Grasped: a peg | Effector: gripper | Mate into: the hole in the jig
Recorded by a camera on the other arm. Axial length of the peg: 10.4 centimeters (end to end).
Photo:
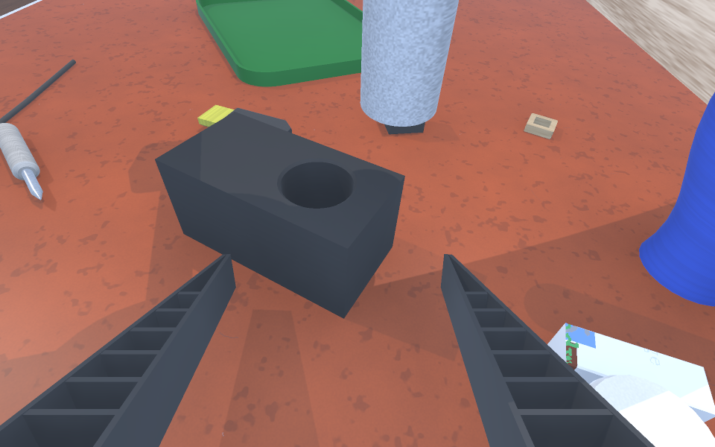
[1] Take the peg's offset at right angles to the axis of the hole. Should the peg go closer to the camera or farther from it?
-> Closer
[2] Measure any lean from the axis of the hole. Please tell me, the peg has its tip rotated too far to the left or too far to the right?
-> Too far to the right.
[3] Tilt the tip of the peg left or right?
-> Left
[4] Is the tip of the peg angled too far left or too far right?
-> Too far right
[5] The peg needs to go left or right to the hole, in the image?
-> Left
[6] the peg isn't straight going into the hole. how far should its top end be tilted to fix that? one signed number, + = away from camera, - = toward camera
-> +5.1°
